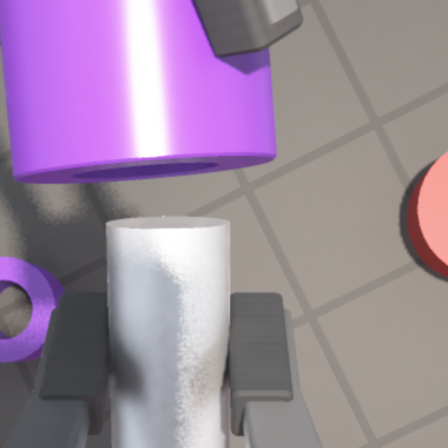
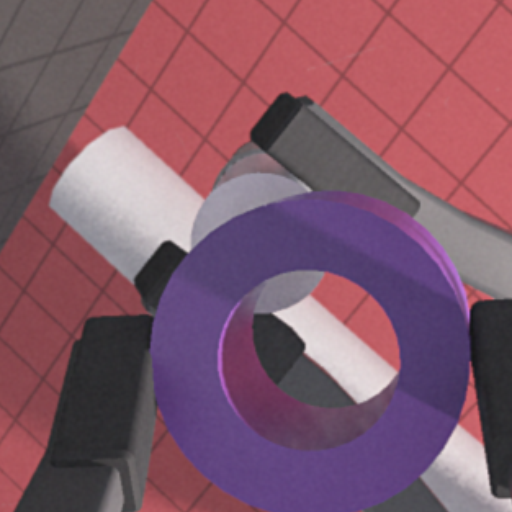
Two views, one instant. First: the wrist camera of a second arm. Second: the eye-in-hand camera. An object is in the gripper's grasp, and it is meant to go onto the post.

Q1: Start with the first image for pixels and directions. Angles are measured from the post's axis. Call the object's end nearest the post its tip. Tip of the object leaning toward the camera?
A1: Yes
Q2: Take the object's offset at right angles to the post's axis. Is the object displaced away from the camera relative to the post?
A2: No
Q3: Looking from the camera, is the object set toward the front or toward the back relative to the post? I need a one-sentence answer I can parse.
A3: It is set toward the front.
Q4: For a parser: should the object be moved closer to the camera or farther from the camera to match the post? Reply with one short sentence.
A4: It should be moved farther from the camera.
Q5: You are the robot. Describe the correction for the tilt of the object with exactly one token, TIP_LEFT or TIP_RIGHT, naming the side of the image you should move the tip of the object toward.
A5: TIP_LEFT
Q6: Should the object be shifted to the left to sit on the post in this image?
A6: No
